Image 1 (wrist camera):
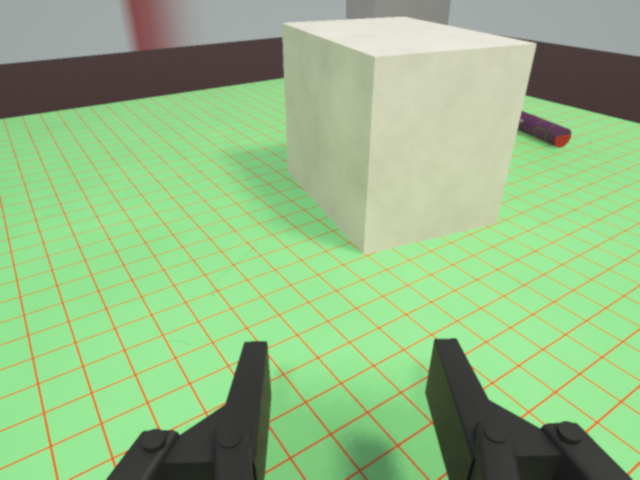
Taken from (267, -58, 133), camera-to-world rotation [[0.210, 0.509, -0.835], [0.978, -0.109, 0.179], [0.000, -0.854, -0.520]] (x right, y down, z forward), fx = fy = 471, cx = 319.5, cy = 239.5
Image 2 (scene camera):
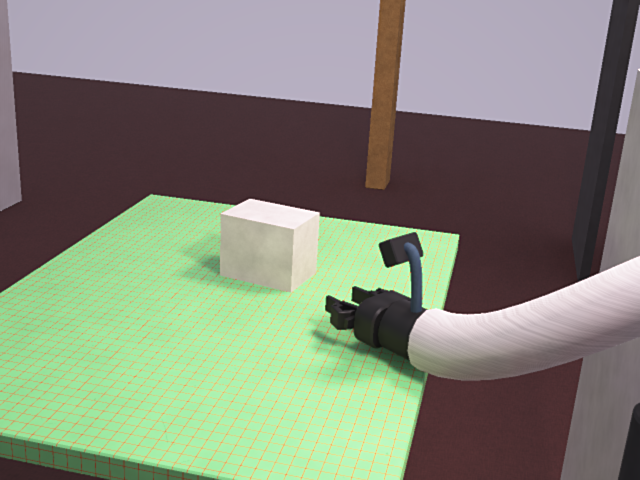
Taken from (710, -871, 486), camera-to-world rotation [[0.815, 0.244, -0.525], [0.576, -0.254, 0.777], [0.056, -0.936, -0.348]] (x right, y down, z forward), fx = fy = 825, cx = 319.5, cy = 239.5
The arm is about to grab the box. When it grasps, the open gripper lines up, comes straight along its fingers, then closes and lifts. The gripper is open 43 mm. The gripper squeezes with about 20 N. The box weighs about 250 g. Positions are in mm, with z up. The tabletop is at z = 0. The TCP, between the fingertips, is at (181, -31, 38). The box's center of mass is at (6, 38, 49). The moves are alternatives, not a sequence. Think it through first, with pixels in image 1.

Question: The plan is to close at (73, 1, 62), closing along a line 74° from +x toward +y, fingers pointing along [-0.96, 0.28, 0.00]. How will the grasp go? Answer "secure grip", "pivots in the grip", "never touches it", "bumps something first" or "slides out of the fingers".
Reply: Open fingertips: (309, 140) and (406, 142)
Their height above the table: 62 mm
Way in: clear.
Between the pads: nothing. They close 2 mm short of it.
Answer: never touches it

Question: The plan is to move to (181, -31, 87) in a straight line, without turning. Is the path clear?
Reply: Path of the gripper's tip: (349, 368) to (357, 204)
Height above the table: 38 mm to 87 mm
Nothing is in the way.
Answer: Yes

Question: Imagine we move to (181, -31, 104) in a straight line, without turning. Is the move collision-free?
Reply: Path of the gripper's tip: (349, 368) to (360, 127)
Height above the table: 38 mm to 104 mm
Nothing is in the way.
Answer: Yes.
